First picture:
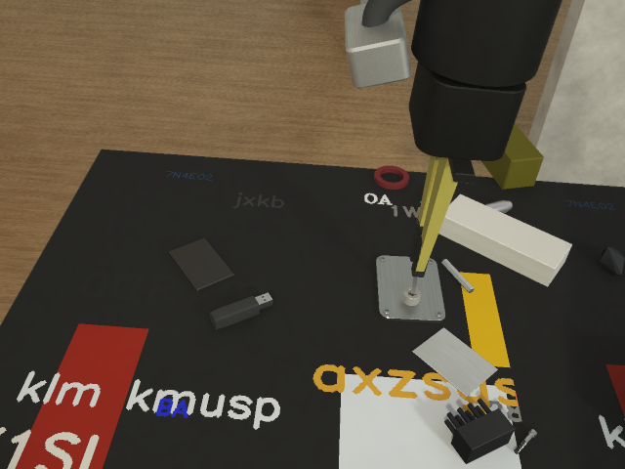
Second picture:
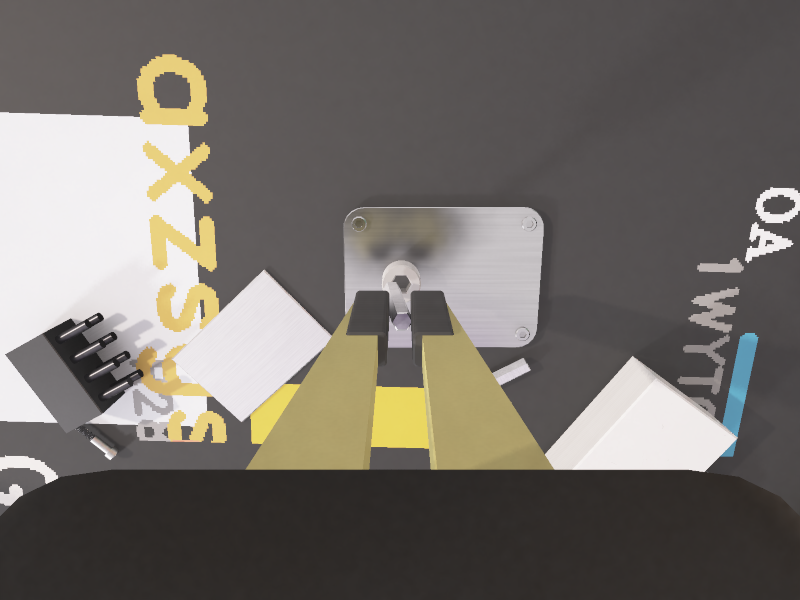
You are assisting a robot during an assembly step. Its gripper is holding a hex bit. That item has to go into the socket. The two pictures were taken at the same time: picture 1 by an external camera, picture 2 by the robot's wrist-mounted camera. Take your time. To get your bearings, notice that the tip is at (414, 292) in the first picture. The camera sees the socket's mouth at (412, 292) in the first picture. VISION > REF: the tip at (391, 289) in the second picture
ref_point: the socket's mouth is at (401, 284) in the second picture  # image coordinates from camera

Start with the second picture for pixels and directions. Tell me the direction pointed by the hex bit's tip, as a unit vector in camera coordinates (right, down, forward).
[-0.09, -0.25, 0.96]
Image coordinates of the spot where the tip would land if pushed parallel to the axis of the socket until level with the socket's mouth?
(391, 286)
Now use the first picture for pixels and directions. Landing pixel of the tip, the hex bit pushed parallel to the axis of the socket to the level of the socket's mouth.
(413, 295)
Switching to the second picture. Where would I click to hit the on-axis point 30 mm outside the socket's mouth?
(401, 310)
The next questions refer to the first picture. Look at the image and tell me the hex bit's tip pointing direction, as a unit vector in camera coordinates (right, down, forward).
[-0.03, 0.81, 0.59]
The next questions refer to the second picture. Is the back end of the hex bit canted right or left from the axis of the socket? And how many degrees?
right, 5°
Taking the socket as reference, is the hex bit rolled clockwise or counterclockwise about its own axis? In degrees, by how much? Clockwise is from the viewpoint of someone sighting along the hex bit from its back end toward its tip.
0°
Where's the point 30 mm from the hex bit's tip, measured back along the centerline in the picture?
(400, 314)
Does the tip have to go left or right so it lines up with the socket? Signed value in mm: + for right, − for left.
3
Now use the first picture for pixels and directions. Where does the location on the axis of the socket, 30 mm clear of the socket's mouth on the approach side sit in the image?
(418, 263)
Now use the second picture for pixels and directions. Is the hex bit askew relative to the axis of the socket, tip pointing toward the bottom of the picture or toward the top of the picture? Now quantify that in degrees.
down, 1°
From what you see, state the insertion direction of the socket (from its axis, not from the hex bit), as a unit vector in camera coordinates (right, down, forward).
[0.00, -0.27, 0.96]
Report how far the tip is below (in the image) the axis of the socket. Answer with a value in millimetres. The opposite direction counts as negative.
1
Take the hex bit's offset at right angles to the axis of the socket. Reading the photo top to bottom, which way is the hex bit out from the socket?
Toward the bottom
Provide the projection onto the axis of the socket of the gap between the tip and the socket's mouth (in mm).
3 mm
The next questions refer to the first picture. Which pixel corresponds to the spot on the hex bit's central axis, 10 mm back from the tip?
(416, 282)
